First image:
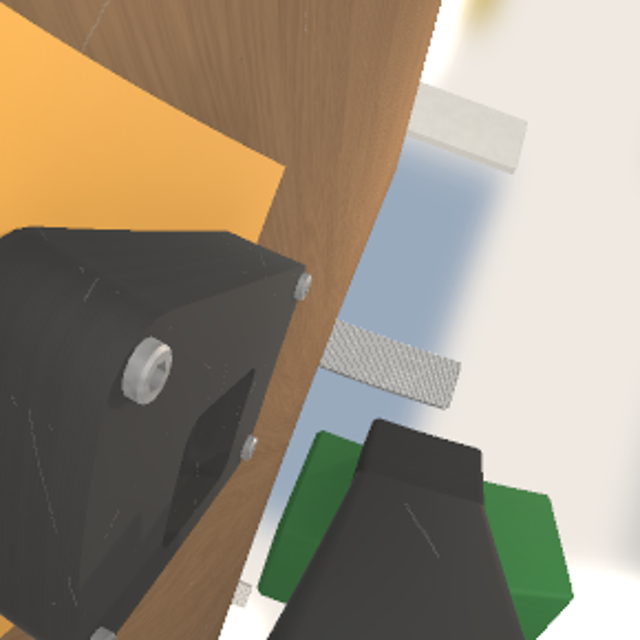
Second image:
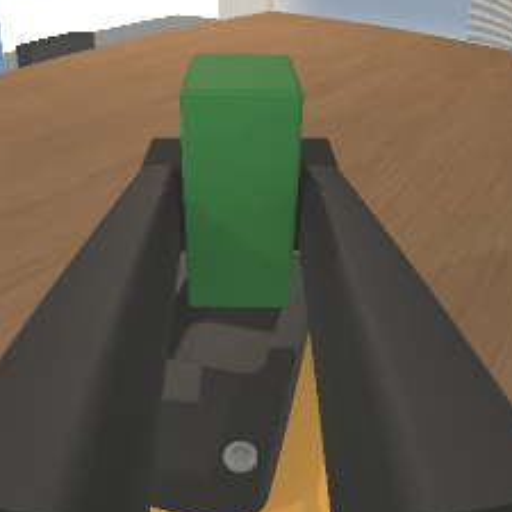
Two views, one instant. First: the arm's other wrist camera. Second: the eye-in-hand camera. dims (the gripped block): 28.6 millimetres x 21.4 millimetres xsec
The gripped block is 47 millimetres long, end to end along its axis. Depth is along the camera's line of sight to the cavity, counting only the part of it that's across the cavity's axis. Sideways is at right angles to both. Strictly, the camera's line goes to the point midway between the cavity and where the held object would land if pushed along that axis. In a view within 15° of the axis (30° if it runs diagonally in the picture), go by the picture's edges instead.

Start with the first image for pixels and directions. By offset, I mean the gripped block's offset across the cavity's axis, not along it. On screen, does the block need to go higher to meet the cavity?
Yes
